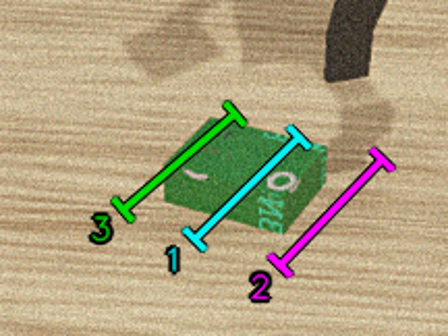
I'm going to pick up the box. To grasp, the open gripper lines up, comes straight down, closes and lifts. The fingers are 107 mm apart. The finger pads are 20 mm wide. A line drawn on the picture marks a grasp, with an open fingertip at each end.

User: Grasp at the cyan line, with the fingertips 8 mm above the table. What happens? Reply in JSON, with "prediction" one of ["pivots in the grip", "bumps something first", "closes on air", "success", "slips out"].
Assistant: {"prediction": "success"}
